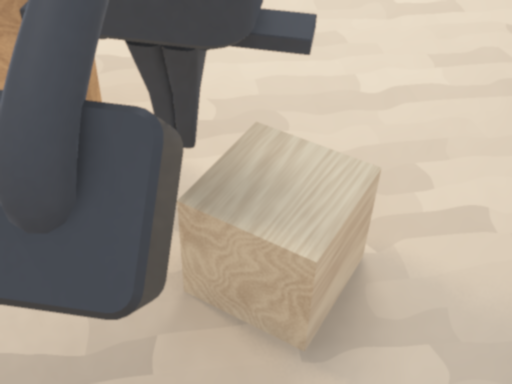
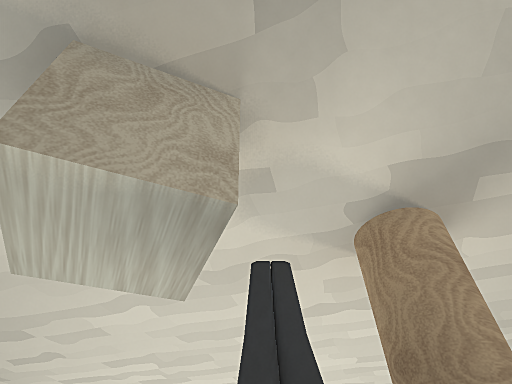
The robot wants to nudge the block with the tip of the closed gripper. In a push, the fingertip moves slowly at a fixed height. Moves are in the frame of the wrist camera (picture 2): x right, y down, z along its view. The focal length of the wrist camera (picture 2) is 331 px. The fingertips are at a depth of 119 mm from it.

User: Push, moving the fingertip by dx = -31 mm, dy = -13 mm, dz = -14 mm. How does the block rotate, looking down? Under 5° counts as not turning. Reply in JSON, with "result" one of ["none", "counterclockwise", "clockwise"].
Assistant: {"result": "none"}

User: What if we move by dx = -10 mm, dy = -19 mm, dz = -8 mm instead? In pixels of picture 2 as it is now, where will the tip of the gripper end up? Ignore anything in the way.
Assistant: (241, 210)

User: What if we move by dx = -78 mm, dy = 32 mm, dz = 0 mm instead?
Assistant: (52, 352)

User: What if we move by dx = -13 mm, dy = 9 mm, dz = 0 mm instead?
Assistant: (235, 288)

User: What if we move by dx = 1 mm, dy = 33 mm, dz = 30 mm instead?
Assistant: (269, 321)

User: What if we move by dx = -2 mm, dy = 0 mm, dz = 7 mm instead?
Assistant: (263, 259)
